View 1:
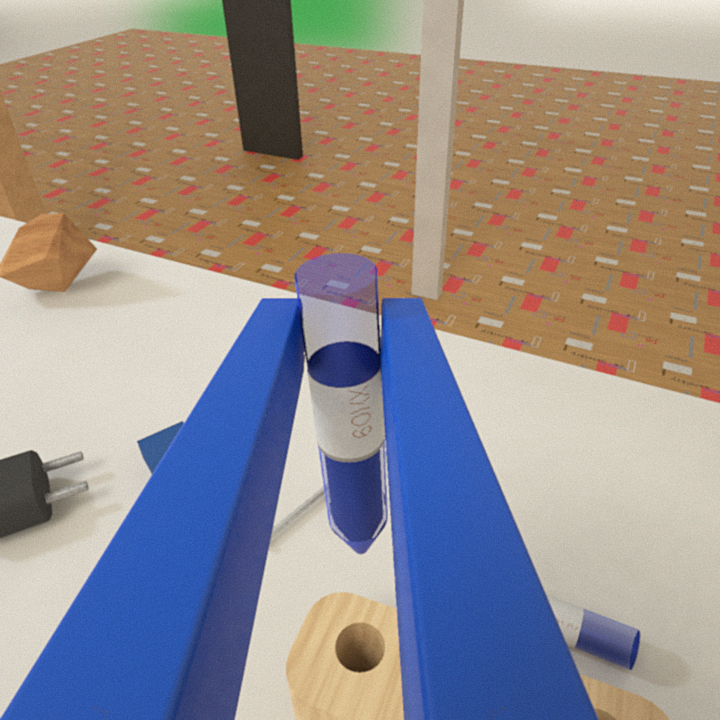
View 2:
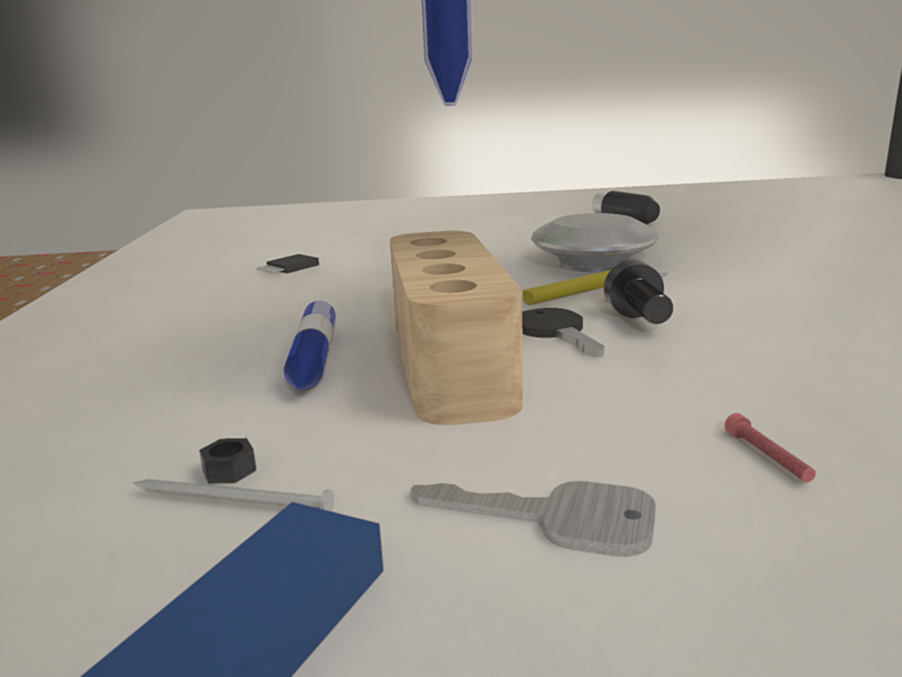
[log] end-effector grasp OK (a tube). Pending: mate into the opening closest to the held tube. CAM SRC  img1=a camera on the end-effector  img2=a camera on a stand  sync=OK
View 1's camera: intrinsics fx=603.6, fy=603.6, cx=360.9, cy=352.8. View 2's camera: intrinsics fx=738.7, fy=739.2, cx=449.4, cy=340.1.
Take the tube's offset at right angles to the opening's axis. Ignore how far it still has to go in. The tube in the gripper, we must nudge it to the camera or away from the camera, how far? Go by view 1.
Away from the camera, 2.2 mm.
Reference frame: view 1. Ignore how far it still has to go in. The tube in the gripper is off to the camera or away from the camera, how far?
To the camera, 2.2 mm.
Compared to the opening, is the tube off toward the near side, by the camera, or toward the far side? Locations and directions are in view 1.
Toward the near side, 2.2 mm.
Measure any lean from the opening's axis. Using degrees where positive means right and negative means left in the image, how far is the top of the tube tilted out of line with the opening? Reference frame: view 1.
-2°
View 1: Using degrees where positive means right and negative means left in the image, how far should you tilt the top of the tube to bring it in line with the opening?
2°
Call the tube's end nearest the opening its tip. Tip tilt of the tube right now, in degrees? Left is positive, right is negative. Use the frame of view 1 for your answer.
-2°
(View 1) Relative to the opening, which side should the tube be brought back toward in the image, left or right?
Left
